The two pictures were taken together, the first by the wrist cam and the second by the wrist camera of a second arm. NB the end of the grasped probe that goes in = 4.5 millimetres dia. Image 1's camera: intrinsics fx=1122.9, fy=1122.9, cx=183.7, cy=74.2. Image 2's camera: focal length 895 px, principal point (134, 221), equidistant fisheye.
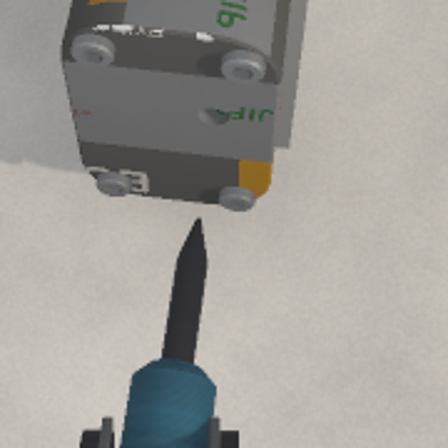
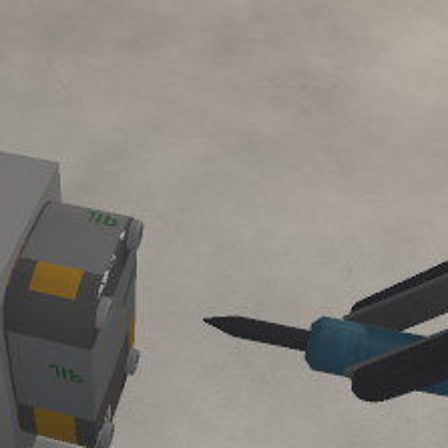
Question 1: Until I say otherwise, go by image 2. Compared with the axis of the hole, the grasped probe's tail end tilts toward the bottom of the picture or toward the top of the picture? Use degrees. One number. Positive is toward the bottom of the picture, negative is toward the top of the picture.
-0.2
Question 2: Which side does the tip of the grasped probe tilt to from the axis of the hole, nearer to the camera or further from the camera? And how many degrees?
further, 0.4°
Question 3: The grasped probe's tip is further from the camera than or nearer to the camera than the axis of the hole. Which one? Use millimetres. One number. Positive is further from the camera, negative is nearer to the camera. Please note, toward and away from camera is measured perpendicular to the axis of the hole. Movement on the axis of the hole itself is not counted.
0.0
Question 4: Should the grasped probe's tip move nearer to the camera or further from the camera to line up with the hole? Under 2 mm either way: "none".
none
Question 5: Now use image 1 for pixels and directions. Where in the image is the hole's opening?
(213, 116)
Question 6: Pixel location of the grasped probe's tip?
(198, 218)
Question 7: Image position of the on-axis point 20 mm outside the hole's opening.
(195, 236)
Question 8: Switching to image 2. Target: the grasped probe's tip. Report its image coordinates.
(203, 319)
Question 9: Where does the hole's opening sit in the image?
(124, 302)
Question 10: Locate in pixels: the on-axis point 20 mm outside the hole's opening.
(216, 322)
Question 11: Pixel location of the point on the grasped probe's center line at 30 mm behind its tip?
(343, 348)
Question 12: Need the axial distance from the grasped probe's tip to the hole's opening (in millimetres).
17.1 mm
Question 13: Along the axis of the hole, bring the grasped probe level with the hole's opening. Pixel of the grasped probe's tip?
(124, 302)
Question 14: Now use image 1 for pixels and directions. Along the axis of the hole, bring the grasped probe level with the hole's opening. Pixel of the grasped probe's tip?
(213, 117)
